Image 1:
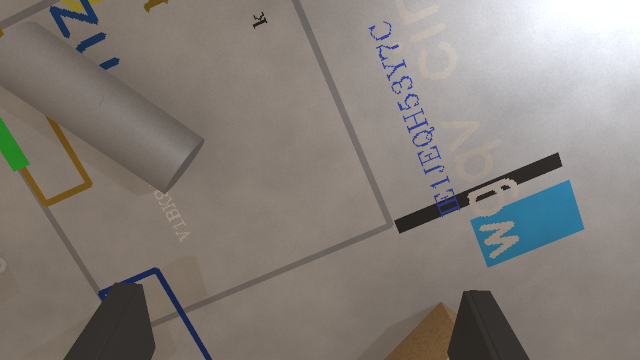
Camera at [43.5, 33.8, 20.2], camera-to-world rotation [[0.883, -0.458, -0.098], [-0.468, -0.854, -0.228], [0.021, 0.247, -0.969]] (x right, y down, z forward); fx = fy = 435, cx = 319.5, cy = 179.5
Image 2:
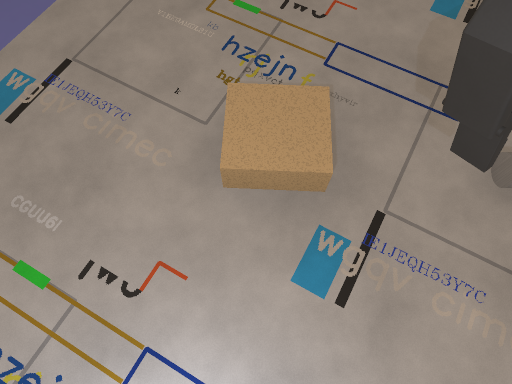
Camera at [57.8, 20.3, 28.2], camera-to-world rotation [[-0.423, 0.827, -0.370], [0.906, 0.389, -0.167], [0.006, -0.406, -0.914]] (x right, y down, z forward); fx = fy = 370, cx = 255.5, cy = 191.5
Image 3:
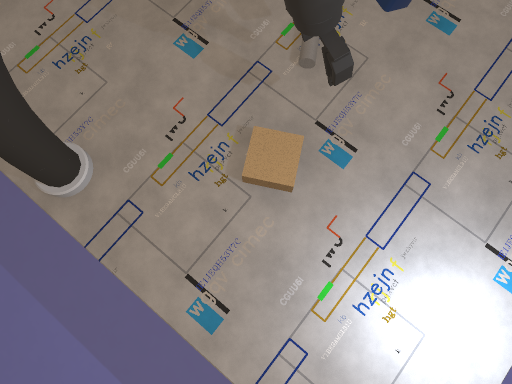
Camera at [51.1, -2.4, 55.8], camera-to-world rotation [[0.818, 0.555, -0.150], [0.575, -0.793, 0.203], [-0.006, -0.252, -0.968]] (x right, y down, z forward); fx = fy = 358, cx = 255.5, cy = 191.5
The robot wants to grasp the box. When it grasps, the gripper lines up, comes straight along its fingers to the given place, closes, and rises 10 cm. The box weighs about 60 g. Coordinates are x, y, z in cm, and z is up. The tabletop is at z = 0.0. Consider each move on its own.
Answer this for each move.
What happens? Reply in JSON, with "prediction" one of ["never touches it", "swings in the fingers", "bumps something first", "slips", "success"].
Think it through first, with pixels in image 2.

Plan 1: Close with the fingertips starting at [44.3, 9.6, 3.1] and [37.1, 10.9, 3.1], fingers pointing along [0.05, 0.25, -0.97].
Open fingertips: [204, 127] and [257, 69]
Their height above the table: 3.1 cm
Way in: clear.
The fingers overlap it by 0.6 cm from their tips.
They meet a corner or a slope.
That's too steep for friction to hold.
Answer: {"prediction": "slips"}

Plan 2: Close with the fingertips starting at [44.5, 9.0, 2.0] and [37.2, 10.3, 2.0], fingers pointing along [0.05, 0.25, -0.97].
Open fingertips: [198, 134] and [250, 77]
Their height above the table: 2.0 cm
Way in: clear.
The fingers overlap it by 1.6 cm from their tips.
They meet a corner or a slope.
That's too steep for friction to hold.
Answer: {"prediction": "slips"}
